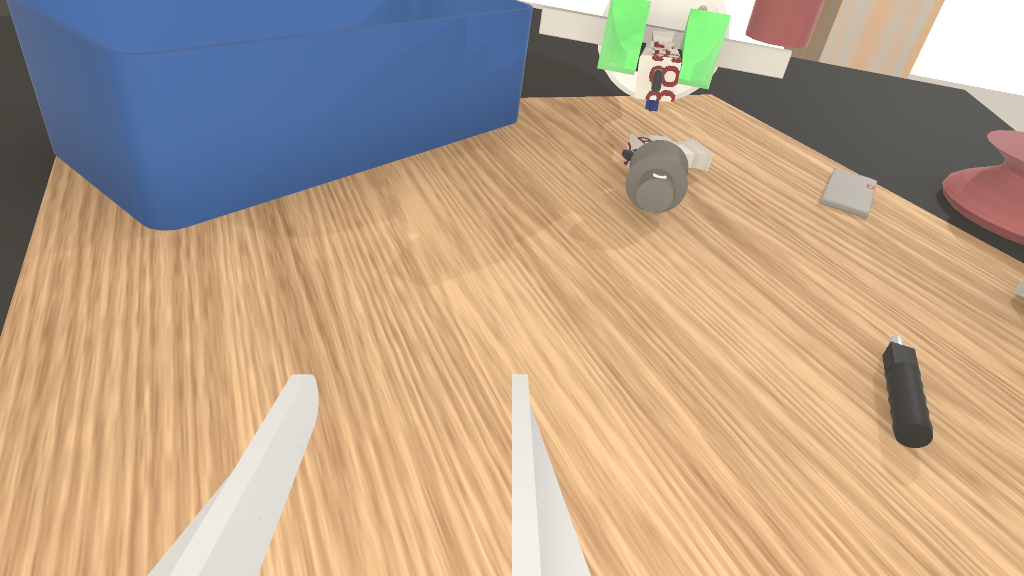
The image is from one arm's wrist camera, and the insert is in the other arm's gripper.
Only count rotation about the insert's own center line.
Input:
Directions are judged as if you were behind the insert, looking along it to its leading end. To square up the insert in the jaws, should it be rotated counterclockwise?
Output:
yes
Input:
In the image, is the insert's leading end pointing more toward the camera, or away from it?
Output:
toward
